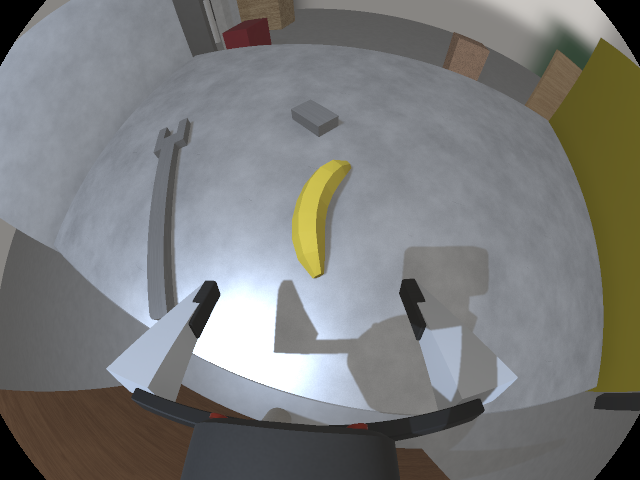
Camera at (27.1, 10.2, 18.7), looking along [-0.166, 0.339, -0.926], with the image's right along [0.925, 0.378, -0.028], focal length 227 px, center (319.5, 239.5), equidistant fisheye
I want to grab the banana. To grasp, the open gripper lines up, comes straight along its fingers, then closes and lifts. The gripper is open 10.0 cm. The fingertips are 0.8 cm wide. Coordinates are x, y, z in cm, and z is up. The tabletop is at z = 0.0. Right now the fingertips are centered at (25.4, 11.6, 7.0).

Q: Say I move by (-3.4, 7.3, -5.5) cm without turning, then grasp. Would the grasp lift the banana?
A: Yes

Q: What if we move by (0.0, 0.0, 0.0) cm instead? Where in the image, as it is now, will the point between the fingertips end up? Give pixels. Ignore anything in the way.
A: (307, 290)

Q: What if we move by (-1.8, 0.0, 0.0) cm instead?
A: (275, 277)

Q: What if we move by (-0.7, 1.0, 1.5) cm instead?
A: (298, 259)

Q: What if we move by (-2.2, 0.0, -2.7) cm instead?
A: (279, 284)

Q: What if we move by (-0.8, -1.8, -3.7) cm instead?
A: (290, 317)

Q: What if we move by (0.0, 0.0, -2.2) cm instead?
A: (309, 295)
